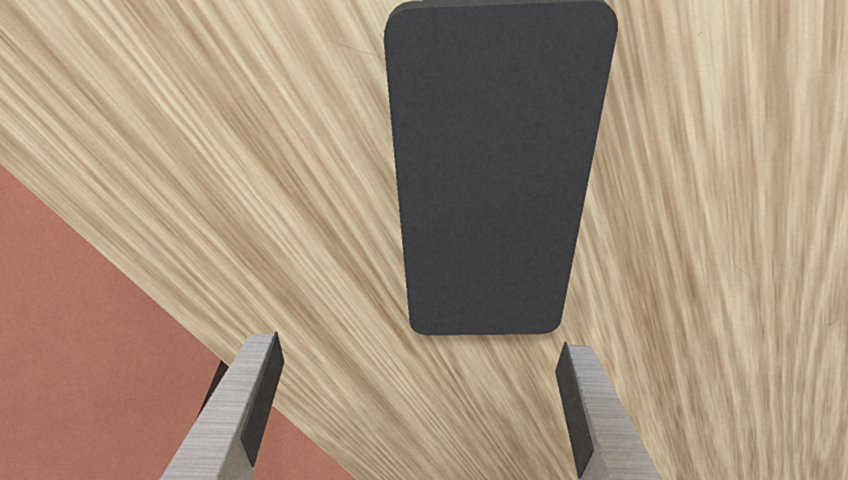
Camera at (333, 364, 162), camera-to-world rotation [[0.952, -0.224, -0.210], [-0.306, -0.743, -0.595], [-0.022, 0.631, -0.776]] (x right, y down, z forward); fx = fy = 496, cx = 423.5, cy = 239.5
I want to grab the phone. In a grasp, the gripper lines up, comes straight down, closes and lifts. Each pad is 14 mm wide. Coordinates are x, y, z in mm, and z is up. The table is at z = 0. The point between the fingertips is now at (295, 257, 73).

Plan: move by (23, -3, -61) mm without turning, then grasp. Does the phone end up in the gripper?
No.
